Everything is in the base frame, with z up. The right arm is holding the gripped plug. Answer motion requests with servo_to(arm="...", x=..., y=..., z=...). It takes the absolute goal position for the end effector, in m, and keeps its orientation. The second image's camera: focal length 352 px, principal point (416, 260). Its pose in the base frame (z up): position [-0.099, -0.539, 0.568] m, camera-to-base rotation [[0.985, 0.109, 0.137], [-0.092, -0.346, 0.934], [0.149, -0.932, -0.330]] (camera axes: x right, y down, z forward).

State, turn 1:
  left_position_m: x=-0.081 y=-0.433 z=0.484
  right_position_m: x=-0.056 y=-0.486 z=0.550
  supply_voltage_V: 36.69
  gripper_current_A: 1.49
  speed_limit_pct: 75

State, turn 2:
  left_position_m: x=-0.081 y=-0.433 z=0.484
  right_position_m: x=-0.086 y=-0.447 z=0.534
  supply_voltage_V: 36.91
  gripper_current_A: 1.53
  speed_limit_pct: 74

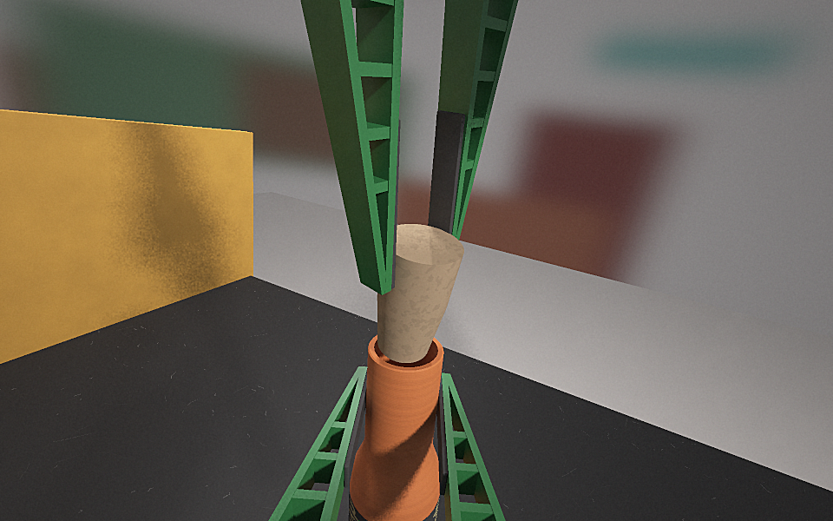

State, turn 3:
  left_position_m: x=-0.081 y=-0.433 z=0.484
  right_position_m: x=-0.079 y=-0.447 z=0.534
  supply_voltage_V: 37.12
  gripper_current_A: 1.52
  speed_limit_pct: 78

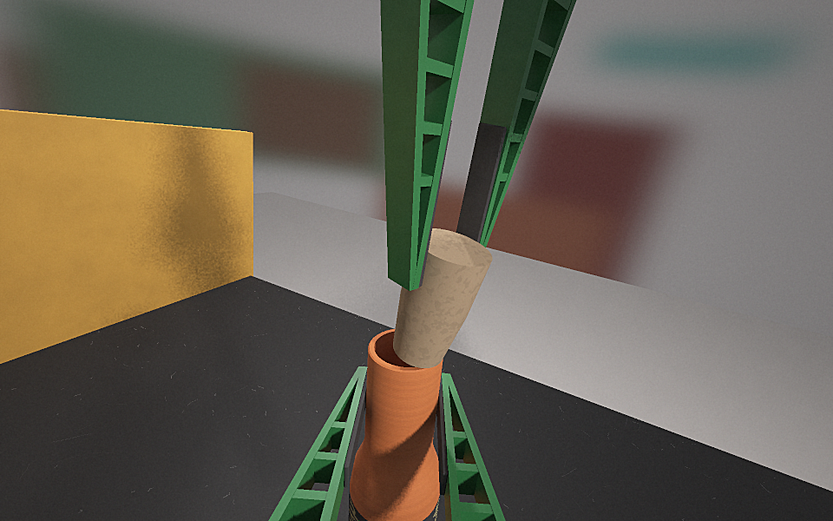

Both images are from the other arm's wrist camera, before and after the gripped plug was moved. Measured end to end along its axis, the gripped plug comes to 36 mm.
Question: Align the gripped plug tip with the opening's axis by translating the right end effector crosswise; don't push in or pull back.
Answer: servo_to(arm="right", x=-0.082, y=-0.443, z=0.534)
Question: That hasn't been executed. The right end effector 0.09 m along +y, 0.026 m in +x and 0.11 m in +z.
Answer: servo_to(arm="right", x=-0.053, y=-0.357, z=0.644)
